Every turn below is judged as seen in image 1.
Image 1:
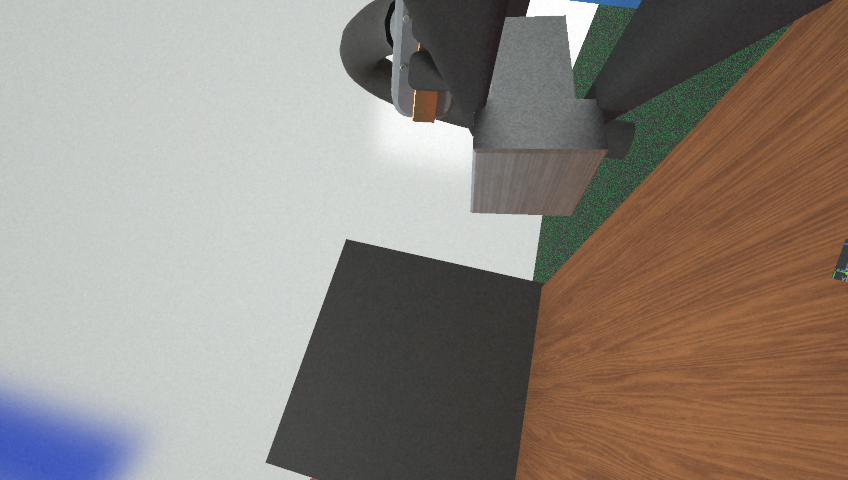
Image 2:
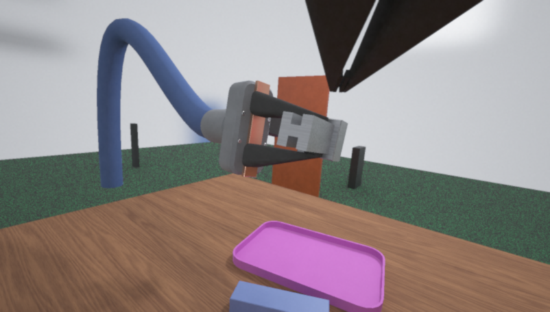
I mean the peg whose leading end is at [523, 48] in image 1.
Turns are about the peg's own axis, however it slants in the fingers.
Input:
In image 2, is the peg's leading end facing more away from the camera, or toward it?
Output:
toward
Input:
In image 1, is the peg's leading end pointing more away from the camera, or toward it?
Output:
away
